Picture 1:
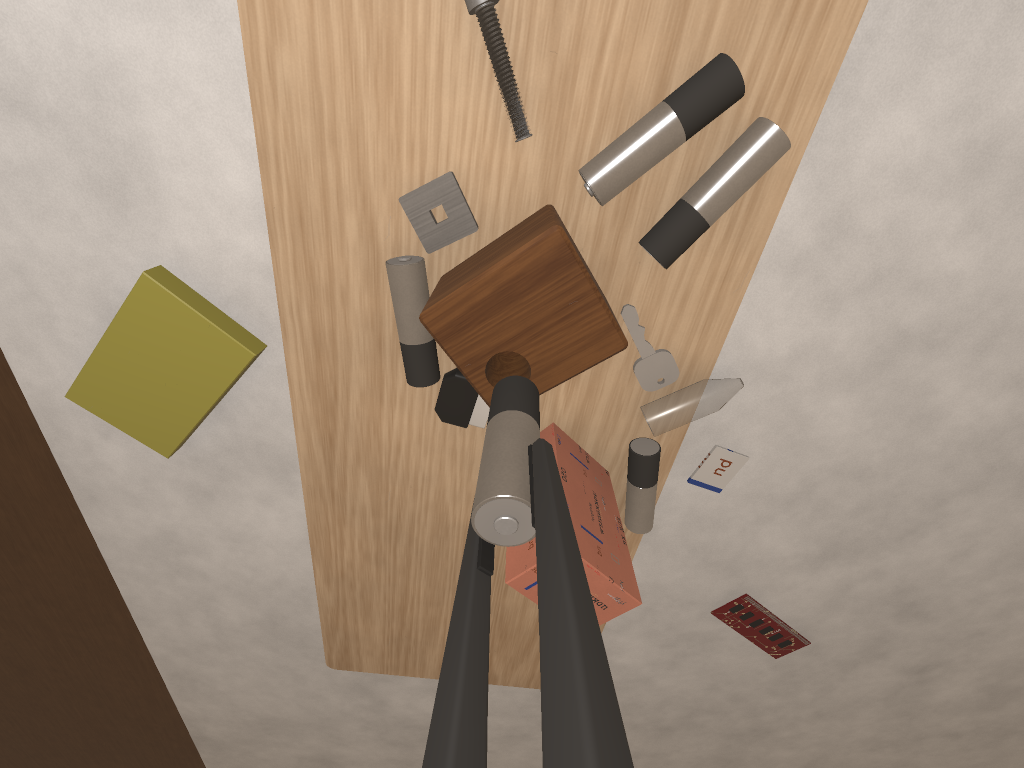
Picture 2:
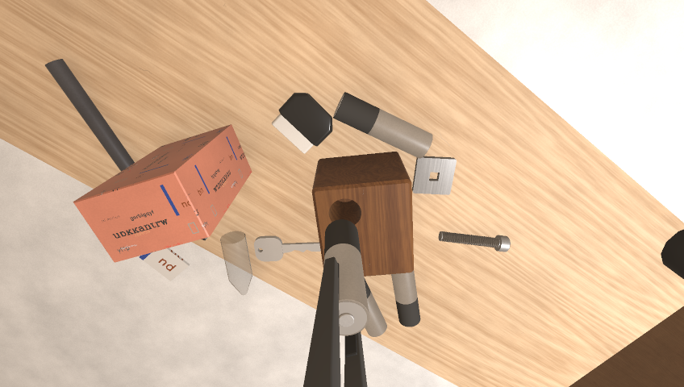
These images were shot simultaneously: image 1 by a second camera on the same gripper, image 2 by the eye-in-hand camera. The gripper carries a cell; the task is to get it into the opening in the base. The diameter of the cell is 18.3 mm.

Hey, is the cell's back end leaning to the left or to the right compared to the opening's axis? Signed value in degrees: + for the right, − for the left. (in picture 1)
-1

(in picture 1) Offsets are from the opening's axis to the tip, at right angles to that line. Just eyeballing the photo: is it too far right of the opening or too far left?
It's too far right.

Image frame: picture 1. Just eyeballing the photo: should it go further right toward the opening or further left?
It should go further left.

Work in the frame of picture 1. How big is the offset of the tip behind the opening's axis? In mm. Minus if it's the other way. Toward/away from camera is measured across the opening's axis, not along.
0.4
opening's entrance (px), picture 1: (508, 372)
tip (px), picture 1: (515, 395)
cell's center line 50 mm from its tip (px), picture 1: (509, 483)
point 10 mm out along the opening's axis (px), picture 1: (507, 383)
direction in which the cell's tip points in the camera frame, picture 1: [0.05, -0.48, 0.88]
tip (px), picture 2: (341, 233)
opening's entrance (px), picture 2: (345, 213)
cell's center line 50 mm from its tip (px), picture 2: (344, 293)
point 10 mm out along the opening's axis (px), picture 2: (345, 221)
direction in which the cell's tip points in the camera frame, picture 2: [-0.03, -0.40, 0.91]
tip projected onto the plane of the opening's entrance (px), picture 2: (341, 217)
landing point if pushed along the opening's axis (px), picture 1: (516, 373)

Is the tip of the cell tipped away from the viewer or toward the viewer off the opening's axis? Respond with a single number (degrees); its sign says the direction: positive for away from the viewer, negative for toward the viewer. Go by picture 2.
1

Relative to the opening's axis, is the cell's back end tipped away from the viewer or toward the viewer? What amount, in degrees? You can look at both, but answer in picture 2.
toward, 1°
